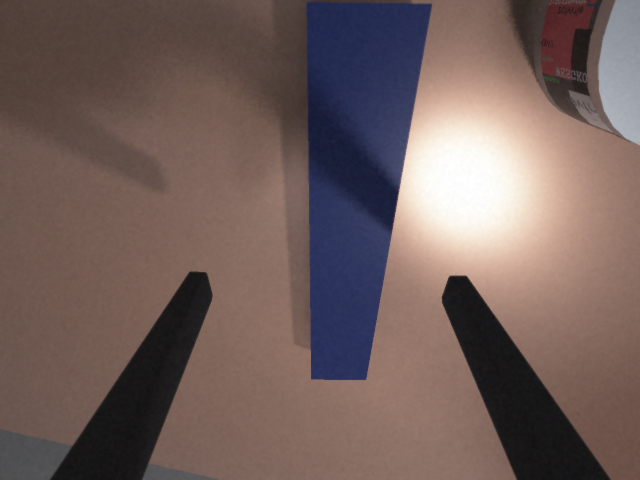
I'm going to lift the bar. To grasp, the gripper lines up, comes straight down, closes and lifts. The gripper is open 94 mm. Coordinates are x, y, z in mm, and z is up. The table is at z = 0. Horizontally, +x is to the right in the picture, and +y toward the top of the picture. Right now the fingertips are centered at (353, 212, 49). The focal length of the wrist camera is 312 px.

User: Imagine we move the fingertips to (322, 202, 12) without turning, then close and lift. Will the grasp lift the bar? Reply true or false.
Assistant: false

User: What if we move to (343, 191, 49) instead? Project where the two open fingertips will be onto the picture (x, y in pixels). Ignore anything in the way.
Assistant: (197, 319) and (412, 321)

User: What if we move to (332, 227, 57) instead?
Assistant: (136, 269) and (403, 273)

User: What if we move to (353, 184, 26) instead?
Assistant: (234, 292) and (417, 294)

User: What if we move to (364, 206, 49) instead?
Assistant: (241, 295) and (469, 298)

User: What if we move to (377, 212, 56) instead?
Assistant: (269, 295) and (514, 299)

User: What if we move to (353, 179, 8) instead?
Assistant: (242, 275) and (408, 277)

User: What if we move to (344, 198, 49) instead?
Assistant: (195, 308) and (416, 311)
